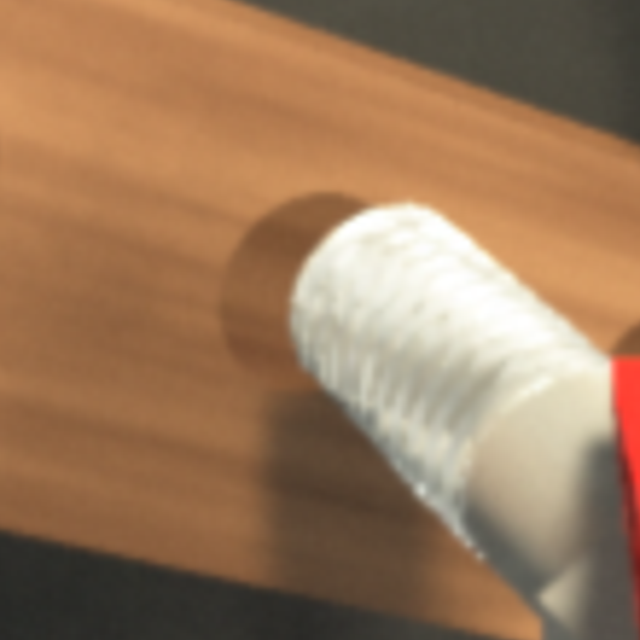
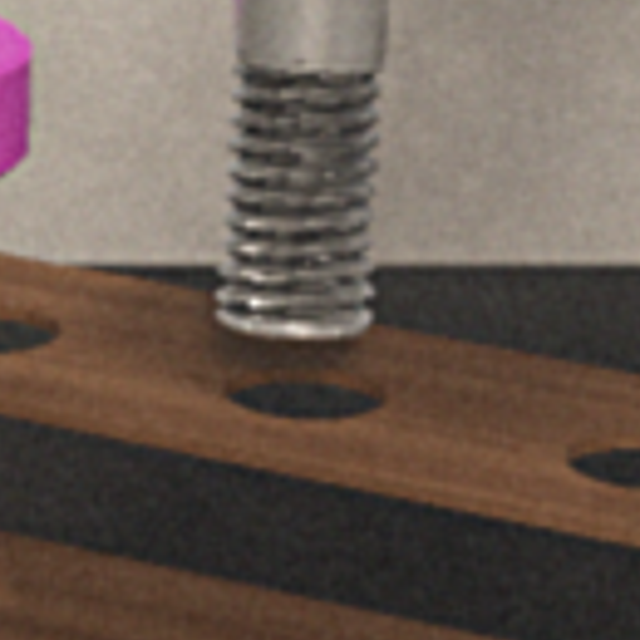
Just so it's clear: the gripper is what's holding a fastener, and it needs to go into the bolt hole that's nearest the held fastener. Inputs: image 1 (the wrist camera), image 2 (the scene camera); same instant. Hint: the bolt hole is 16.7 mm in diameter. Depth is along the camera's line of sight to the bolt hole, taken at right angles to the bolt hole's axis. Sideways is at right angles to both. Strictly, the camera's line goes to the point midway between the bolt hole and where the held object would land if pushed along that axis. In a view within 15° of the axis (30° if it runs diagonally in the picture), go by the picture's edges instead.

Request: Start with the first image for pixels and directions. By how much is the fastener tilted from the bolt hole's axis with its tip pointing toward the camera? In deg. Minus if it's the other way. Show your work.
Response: Tip at (377, 296)
30 mm back along its center line: (578, 489)
If it were straight, that would be at (584, 432)
The difference has a component of 29.1 px away from the camera
At about 11.83 px/mm, that's 29.1 / 11.83 = 2.5 mm
Its rear end leans asin(2.5 / 30) = 5° that way, so its tip points toward the camera
Answer: 5

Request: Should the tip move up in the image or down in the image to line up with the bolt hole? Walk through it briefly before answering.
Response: Tip at (377, 296), bolt hole at (314, 292)
Gap along the axis ≈ 7.8 mm
Pushed straight in, it lands at (332, 267)
Its miss has a component of 31.0 px up in the image
Scale that way ≈ 12.56 px/mm
Offset = 31.0 / 12.56 = 2.5 mm
Answer: Down

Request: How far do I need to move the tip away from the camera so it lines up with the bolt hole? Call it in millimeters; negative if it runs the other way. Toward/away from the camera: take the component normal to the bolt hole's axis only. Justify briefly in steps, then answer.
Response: The first image: tip at (377, 296), bolt hole at (314, 292)
The second image: tip at (293, 325), bolt hole at (305, 393)
Let g be the gap along the axis, d the offset away from the first image's camera, and s the offset downward in the first image
s ≈ -2.5 mm
In the first image it looks 4.2 mm out along the axis: 0.53 g + 0.85 d + 0.01 s = 4.2
In the second image it looks 6.8 mm out along the axis: 0.94 g + 0.21 d + 0.26 s = 6.8
Solving: g = 7.9 mm, d = 0.0 mm
Answer: 0.0

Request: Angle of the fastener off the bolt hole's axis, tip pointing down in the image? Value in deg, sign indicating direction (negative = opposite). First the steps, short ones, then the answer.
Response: Tip at (377, 296)
30 mm back along its center line: (578, 489)
If it were straight, that would be at (584, 432)
The difference has a component of 51.0 px down in the image
At about 15.08 px/mm, that's 51.0 / 15.08 = 3.4 mm
Its rear end leans asin(3.4 / 30) = 7° that way, so its tip points up in the image
Answer: -7
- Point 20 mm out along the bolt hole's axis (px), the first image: (434, 374)
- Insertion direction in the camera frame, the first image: [-0.45, -0.21, 0.87]
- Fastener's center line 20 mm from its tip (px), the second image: (304, 130)
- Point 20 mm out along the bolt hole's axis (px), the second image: (315, 206)
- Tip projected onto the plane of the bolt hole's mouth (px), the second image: (289, 398)
